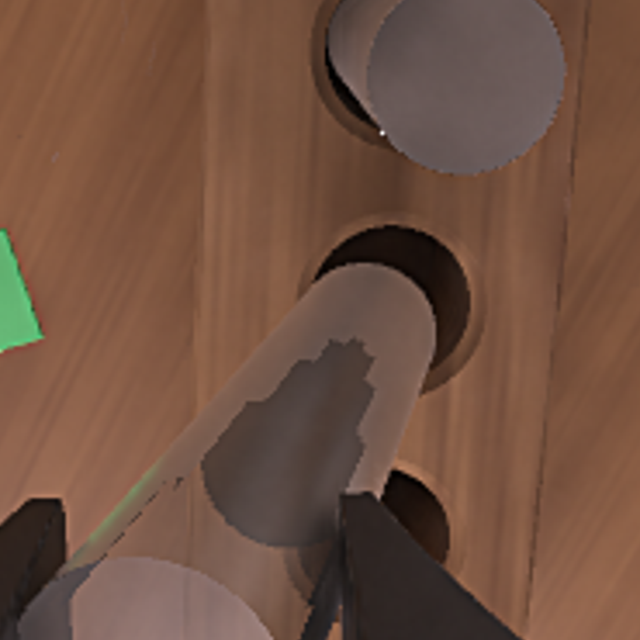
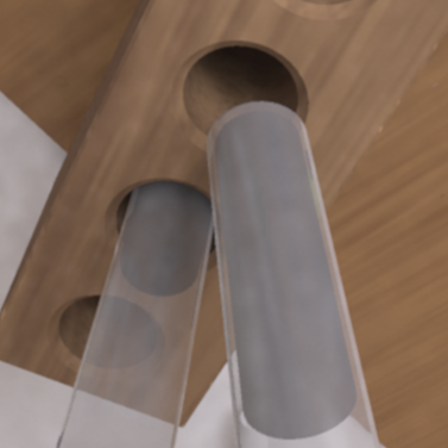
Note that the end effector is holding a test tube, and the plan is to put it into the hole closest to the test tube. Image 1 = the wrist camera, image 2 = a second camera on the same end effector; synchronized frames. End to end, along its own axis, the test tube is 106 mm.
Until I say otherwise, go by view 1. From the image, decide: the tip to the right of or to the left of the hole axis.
Left

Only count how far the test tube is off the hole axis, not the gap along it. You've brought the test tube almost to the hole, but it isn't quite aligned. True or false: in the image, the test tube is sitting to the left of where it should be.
True

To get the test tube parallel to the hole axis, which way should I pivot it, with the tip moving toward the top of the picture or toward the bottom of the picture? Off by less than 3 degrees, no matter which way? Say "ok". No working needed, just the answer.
ok

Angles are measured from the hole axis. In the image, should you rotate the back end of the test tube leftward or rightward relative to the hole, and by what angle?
Rightward, 11°

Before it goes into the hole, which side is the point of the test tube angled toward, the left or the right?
It's angled toward the right.

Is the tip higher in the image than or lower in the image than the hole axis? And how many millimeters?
0.7 mm lower
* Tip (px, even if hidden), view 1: (366, 331)
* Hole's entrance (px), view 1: (391, 308)
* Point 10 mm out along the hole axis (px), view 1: (397, 324)
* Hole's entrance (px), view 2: (239, 103)
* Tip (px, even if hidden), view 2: (256, 140)
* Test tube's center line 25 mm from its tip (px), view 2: (272, 233)
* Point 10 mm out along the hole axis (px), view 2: (235, 130)
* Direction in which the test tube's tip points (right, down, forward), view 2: [-0.15, -0.62, 0.77]
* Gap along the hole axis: 11.4 mm
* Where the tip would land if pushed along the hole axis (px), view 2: (260, 108)
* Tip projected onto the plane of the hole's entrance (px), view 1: (361, 313)
